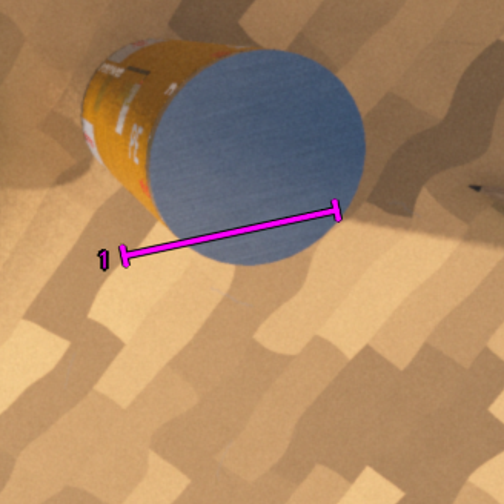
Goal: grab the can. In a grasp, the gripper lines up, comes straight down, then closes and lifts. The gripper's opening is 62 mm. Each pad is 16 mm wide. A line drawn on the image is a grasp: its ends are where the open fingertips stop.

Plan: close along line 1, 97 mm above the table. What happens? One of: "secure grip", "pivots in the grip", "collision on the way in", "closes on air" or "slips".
slips
